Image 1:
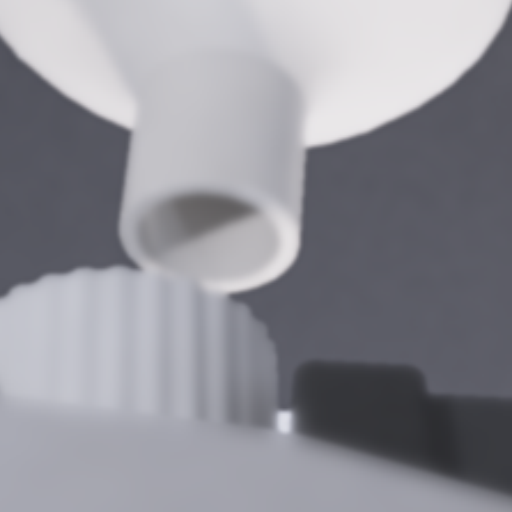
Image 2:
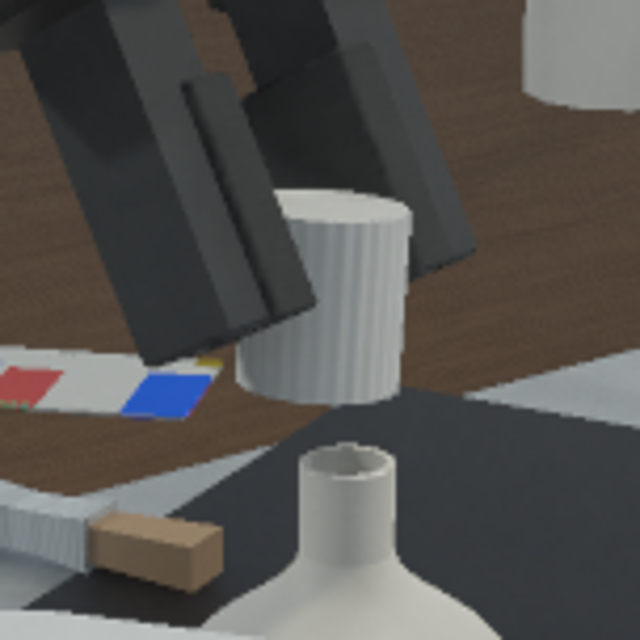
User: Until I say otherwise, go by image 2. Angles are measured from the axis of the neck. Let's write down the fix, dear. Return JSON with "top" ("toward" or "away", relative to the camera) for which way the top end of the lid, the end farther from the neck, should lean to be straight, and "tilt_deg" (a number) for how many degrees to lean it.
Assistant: {"top": "toward", "tilt_deg": 4}
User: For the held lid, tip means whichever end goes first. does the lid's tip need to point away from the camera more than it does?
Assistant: yes
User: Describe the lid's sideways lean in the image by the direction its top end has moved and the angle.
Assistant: Right, 3°
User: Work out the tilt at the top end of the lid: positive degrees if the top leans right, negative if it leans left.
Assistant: +3°
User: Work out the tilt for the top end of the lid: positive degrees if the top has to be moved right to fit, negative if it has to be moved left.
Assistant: -3°
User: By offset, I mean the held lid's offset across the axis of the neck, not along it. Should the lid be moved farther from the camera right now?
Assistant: Yes
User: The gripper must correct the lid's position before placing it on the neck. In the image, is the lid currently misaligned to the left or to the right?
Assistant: To the left
